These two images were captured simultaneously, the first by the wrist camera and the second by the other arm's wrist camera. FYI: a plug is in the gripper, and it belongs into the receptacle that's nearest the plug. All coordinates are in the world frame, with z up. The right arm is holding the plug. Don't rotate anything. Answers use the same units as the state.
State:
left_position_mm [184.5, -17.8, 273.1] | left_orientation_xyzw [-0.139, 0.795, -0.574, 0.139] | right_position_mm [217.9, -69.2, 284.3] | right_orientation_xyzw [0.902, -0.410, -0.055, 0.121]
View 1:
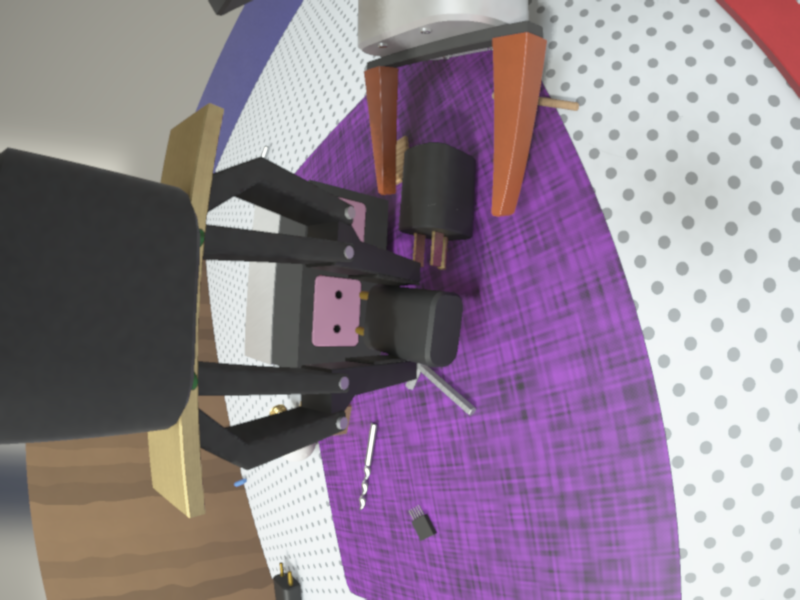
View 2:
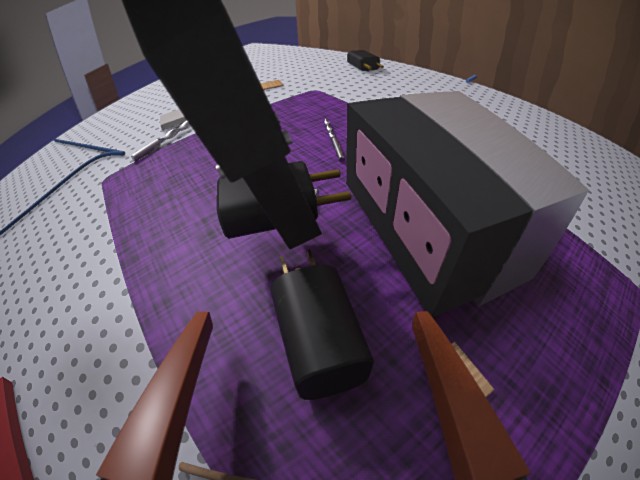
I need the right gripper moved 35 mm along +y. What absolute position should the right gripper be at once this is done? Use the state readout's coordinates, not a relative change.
[217.9, -34.2, 284.3]
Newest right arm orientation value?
[0.902, -0.410, -0.055, 0.121]
